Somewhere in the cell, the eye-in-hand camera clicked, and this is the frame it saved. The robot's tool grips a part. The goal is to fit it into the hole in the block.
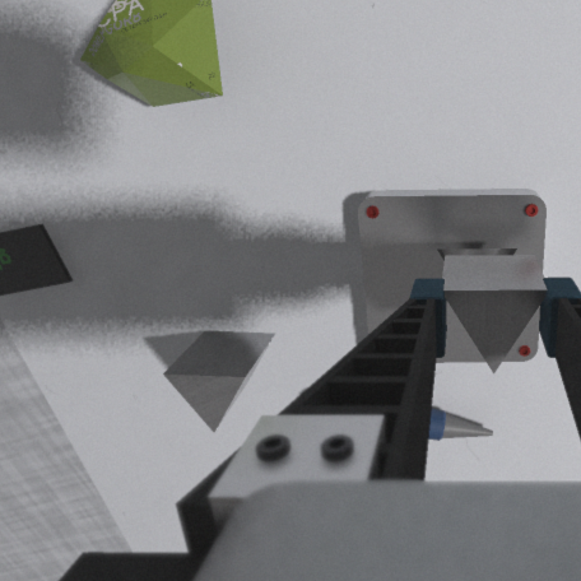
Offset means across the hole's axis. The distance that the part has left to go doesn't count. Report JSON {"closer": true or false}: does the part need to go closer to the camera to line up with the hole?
{"closer": false}
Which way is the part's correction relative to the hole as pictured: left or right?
Left
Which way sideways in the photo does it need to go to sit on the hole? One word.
left
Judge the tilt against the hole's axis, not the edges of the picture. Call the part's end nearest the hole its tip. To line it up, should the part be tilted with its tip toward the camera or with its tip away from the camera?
Tilt it 3° with its tip toward the camera.
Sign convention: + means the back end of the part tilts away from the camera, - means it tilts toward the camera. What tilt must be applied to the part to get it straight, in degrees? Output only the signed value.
+3
